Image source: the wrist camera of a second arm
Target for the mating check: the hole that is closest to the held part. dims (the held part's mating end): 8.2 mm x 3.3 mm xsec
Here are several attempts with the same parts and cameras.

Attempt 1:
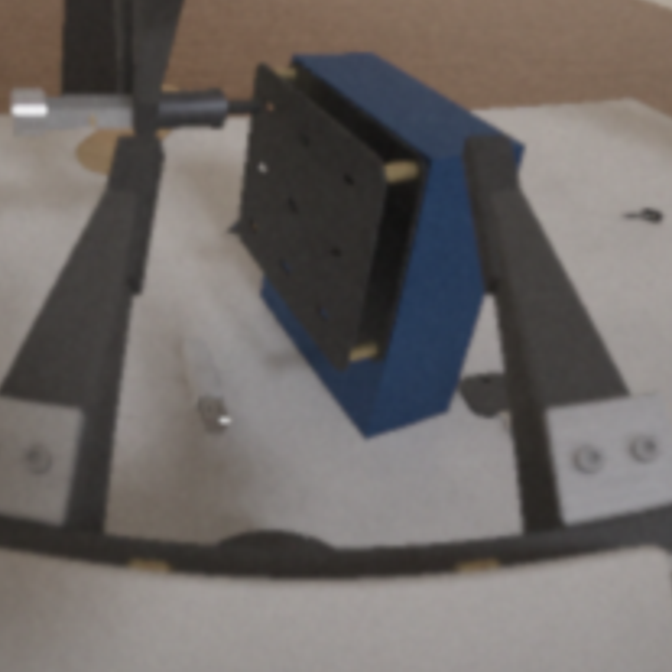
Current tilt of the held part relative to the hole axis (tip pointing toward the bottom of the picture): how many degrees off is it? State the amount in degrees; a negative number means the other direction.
0
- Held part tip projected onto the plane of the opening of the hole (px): [267, 106]

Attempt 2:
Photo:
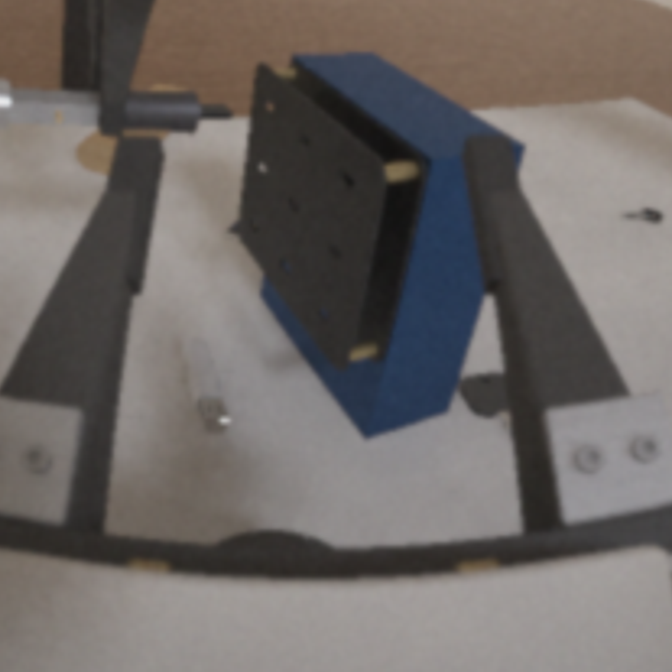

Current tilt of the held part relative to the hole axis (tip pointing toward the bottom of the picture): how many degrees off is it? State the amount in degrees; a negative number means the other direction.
3
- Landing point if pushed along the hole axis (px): [275, 110]

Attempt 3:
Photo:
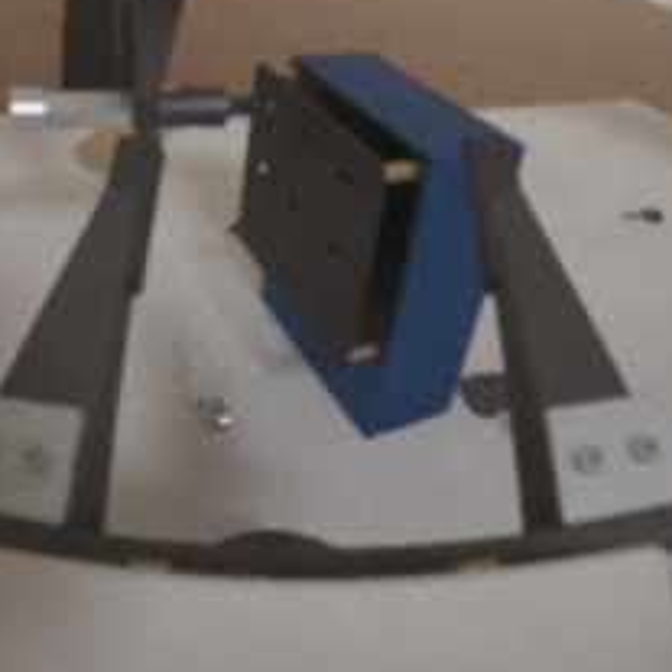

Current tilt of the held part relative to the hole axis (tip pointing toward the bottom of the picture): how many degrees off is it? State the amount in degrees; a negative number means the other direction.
0
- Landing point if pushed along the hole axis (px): [271, 104]

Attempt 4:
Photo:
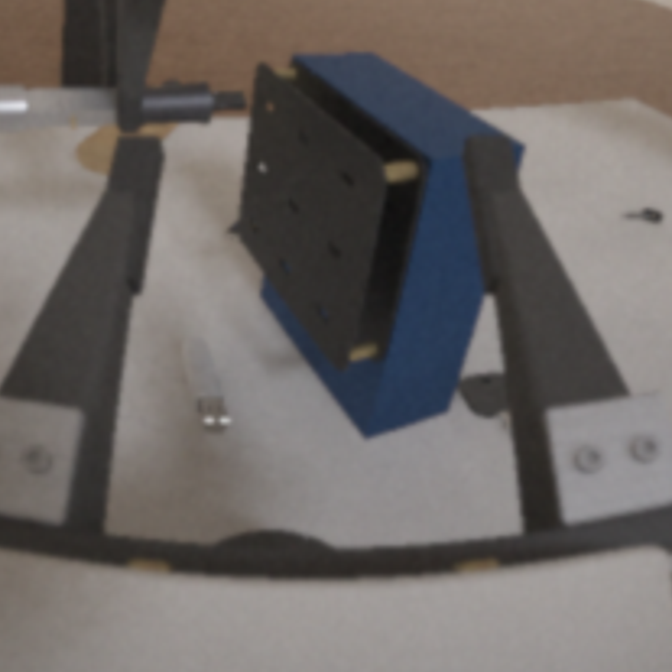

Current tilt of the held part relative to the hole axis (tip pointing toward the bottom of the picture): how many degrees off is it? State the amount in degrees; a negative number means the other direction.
-1
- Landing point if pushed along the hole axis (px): [272, 99]

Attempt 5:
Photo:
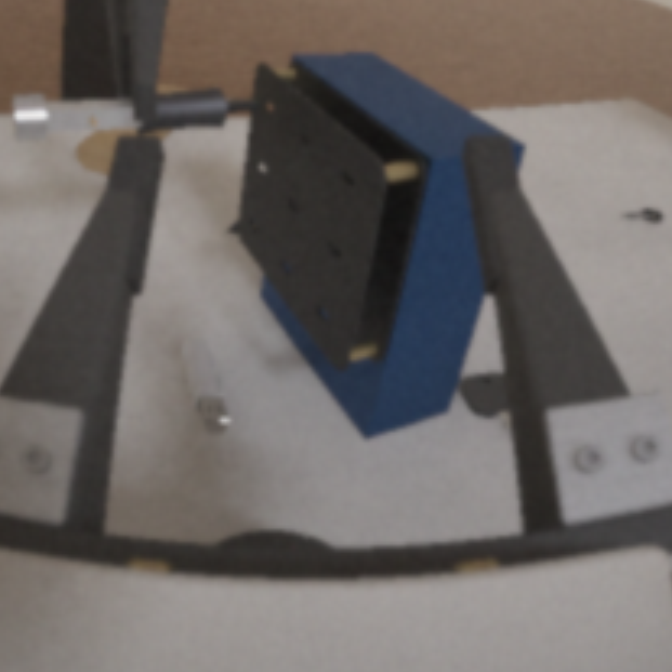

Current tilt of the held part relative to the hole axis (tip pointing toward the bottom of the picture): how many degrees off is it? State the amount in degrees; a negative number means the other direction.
-2
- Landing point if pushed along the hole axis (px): [265, 104]

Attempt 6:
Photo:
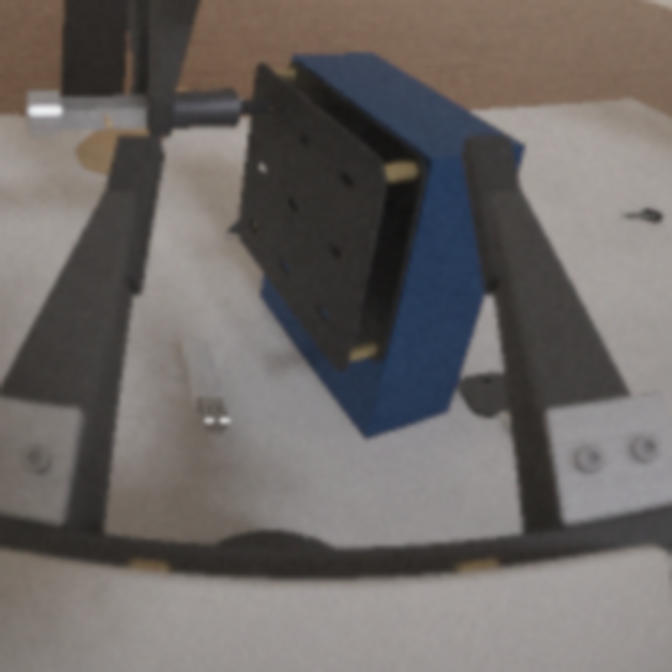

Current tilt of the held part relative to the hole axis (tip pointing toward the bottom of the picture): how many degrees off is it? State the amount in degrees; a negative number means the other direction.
0
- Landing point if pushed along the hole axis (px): [268, 106]

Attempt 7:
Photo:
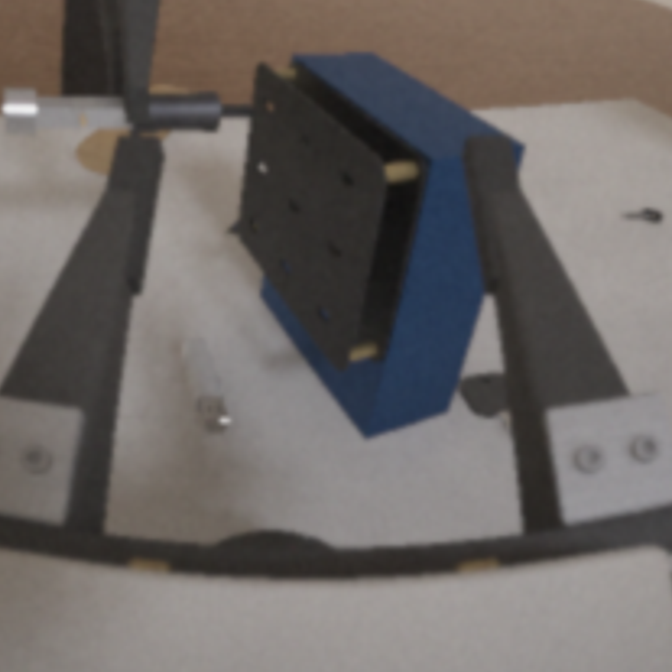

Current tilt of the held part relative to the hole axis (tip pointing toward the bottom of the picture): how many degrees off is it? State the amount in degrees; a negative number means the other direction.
1
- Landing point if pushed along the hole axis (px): [271, 109]
